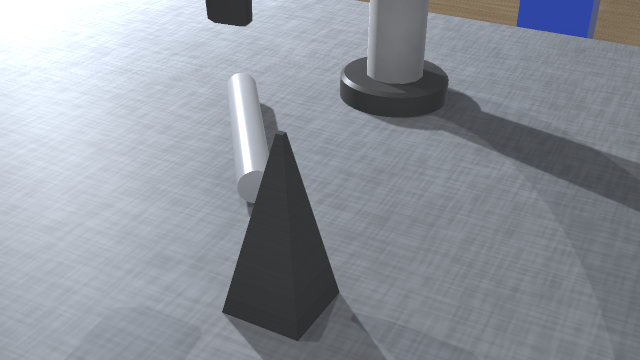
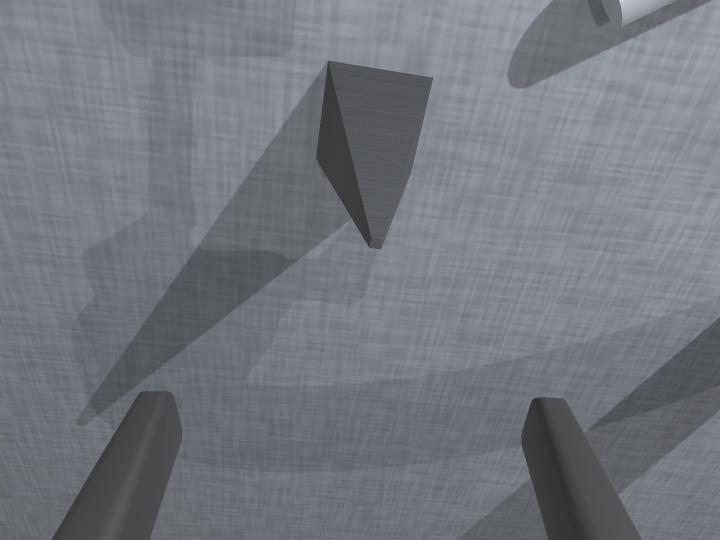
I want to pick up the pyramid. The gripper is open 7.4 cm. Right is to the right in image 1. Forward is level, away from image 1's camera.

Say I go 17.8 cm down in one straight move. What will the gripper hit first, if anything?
The table
